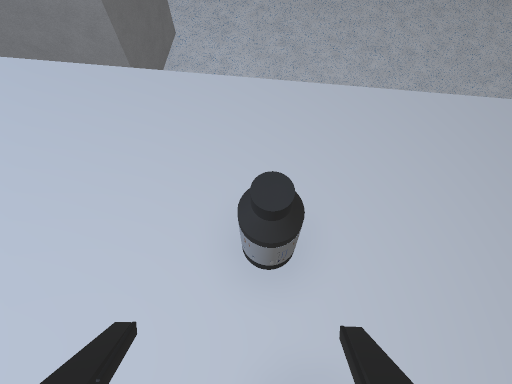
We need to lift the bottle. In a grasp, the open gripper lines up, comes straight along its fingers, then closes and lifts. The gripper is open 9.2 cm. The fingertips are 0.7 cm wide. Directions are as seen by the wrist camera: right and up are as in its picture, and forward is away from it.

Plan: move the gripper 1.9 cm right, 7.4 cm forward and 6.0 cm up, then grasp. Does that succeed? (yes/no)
yes
